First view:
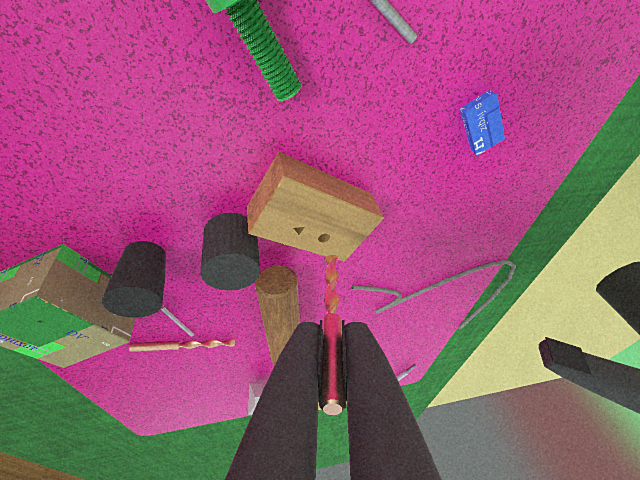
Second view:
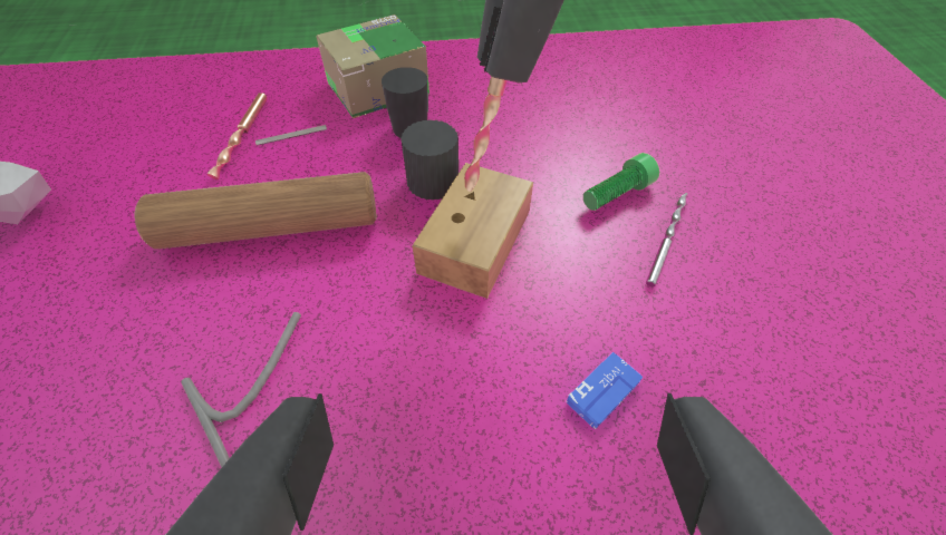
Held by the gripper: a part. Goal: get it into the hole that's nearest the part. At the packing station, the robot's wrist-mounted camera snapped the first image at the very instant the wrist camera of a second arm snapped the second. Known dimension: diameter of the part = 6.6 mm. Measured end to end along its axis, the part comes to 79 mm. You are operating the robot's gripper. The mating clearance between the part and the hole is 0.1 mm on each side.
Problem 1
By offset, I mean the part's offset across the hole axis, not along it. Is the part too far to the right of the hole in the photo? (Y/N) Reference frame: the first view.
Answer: Y
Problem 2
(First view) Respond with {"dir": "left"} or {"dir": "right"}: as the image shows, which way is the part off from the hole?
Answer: {"dir": "right"}
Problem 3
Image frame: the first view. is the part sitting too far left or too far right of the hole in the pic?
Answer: too far right
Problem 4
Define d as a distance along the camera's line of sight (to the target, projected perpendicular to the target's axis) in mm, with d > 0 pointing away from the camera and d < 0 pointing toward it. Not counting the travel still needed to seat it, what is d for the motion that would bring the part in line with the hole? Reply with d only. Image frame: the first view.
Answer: 5.0
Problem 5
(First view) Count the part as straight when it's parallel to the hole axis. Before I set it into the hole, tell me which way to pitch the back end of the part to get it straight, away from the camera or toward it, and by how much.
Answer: Away from the camera by 19°
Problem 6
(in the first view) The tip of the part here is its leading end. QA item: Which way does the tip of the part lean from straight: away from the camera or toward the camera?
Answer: The tip leans 19° away from the camera.
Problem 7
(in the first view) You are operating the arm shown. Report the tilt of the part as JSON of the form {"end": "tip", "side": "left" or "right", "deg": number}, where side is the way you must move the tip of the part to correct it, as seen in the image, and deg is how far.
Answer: {"end": "tip", "side": "left", "deg": 9}
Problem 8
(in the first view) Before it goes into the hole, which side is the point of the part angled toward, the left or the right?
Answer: It's angled toward the right.
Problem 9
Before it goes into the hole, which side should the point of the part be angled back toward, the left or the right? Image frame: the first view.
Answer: It should be angled back toward the left.
